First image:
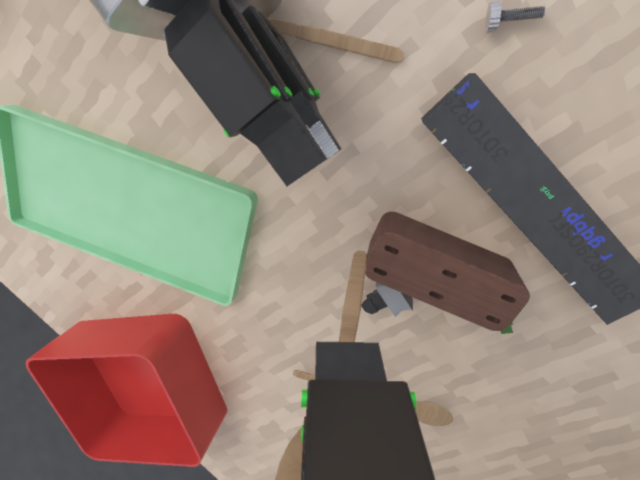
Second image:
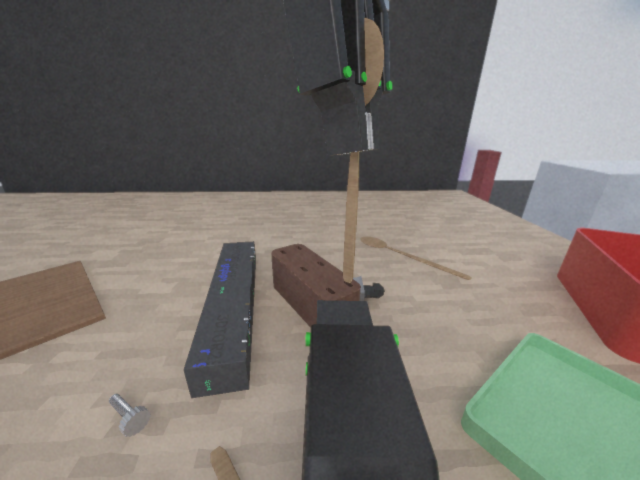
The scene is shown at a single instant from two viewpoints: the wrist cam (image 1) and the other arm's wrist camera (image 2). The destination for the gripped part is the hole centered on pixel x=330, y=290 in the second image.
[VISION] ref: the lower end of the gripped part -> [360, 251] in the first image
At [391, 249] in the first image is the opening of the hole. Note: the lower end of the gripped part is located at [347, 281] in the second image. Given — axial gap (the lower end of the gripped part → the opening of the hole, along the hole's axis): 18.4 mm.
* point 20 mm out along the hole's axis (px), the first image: [390, 264]
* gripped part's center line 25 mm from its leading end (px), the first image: [357, 274]
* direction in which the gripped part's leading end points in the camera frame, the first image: [0.18, -0.46, 0.87]
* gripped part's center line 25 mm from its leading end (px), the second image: [349, 248]
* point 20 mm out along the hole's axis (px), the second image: [331, 268]
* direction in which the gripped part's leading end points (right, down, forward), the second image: [-0.02, 0.94, 0.35]
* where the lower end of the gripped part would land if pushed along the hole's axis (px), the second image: [346, 302]
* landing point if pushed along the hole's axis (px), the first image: [364, 239]

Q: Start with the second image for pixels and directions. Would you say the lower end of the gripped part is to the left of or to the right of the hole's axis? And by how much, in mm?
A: right, 12 mm

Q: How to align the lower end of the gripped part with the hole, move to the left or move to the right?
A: left

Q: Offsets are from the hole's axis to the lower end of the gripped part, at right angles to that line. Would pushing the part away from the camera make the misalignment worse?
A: No

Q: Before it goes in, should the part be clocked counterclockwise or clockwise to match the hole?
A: clockwise

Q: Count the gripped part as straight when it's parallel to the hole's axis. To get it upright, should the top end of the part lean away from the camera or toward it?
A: toward

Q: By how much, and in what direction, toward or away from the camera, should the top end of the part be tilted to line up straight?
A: 4° toward the camera

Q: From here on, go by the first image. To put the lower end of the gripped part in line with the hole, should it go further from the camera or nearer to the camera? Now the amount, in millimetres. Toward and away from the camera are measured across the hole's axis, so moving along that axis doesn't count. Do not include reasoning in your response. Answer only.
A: further, 4 mm

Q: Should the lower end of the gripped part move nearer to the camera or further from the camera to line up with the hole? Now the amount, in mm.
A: further, 4 mm
